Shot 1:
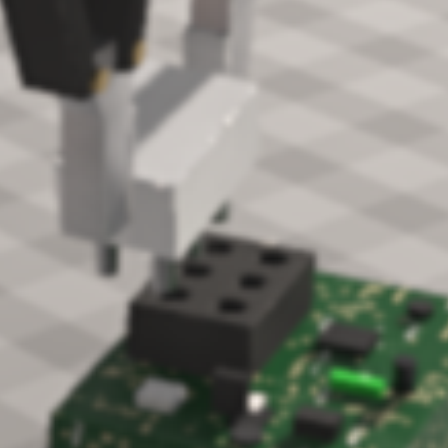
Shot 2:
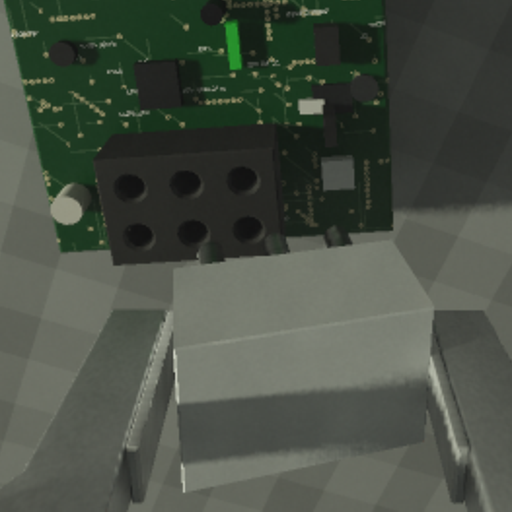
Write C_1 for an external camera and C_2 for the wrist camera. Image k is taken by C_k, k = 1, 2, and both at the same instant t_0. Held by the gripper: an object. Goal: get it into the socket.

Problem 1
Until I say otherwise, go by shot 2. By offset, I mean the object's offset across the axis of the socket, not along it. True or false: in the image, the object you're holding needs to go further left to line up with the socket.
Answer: True
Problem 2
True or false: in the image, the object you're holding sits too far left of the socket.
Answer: False
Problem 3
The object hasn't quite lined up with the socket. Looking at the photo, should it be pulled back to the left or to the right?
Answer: It should be pulled back to the left.
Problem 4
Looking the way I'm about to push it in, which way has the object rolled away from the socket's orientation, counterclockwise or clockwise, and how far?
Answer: Clockwise, 4°.
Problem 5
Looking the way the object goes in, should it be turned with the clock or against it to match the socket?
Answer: Against it
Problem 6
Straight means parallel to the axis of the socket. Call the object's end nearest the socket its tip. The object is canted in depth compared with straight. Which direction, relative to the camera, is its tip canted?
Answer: Away from the camera
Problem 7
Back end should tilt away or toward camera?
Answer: away
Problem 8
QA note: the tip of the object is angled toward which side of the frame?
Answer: Left
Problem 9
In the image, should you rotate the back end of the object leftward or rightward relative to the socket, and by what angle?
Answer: Leftward, 12°
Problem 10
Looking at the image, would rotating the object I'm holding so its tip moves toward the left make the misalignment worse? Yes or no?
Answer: Yes
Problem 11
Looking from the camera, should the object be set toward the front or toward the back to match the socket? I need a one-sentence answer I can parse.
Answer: It should be set toward the front.
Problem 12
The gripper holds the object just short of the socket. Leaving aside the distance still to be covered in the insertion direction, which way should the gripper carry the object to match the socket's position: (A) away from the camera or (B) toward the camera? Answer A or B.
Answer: B
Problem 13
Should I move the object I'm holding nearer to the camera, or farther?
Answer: I should move it nearer.
